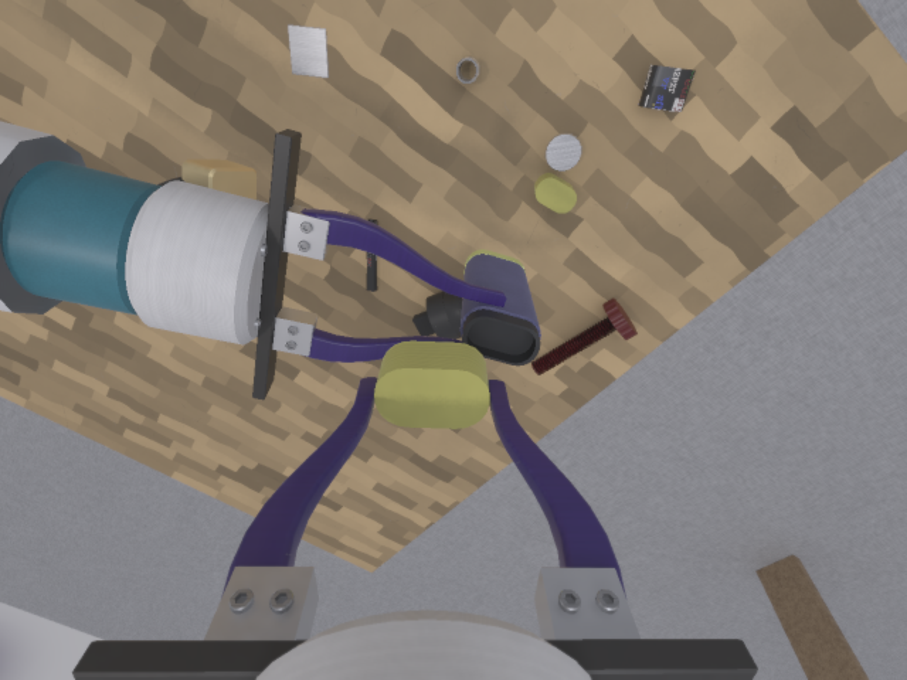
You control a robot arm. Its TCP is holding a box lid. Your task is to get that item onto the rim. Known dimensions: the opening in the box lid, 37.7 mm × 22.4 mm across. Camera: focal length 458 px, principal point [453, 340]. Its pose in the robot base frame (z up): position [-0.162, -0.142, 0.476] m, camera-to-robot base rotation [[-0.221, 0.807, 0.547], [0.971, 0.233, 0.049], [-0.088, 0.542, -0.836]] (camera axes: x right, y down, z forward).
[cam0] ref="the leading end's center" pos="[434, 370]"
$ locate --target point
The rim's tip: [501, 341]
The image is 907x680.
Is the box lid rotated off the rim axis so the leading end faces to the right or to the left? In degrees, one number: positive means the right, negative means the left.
-3
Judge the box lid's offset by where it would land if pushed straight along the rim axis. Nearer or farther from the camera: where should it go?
farther
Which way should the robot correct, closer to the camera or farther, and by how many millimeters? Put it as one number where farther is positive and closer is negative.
+2.3 mm
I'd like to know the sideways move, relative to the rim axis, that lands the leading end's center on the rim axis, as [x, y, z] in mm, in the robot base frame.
[-3.8, 27.9, -0.9]
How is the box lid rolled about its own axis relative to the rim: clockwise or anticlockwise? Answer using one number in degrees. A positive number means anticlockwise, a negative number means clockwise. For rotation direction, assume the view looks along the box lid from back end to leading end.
+13
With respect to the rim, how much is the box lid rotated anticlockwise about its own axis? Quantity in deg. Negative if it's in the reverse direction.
+13
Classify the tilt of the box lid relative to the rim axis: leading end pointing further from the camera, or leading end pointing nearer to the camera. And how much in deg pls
1° nearer
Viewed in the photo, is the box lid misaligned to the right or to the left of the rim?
Left
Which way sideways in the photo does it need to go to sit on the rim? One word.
right
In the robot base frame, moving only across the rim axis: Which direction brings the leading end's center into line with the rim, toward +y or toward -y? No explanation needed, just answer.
+y
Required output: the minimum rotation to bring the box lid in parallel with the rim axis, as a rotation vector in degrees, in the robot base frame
[3, 0, 0]
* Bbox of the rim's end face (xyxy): [462, 316, 540, 366]
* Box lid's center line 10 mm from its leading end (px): [433, 384]
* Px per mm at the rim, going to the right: 2.2
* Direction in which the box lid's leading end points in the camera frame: [0.00, -0.48, 0.88]
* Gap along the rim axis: 30.1 mm
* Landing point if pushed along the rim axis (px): [439, 335]
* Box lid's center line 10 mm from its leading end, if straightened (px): [432, 383]
